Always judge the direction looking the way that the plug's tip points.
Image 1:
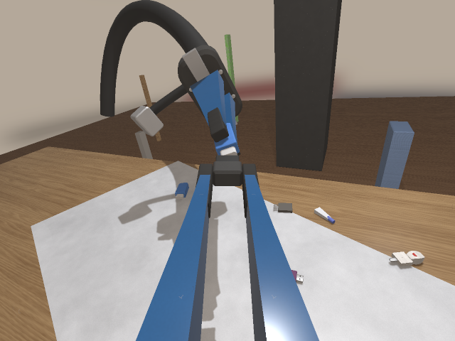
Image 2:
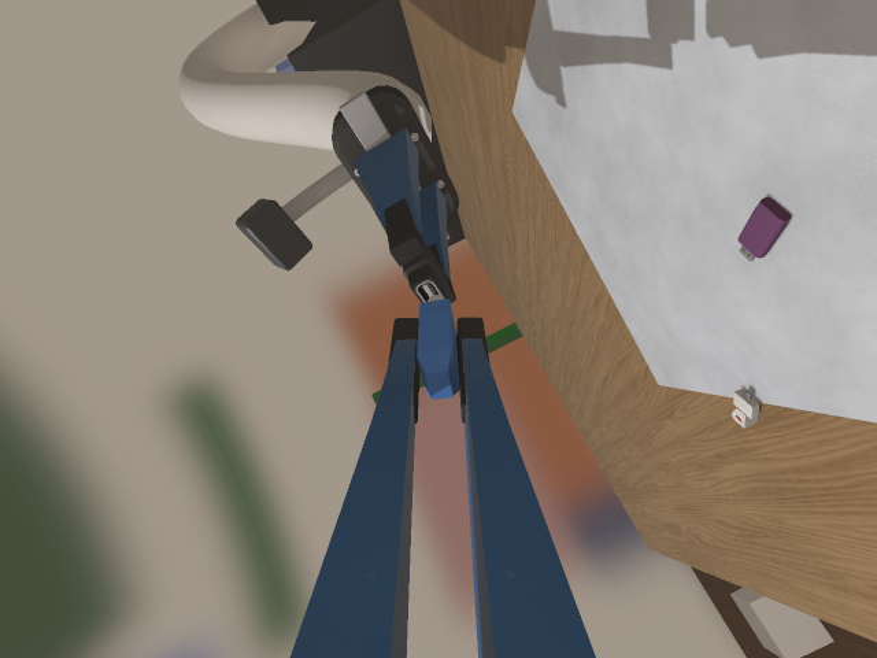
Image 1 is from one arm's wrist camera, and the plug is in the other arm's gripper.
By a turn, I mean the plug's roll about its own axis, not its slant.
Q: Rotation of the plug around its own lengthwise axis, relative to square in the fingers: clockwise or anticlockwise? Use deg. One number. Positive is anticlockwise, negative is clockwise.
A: 10
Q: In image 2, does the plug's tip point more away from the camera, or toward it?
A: Away
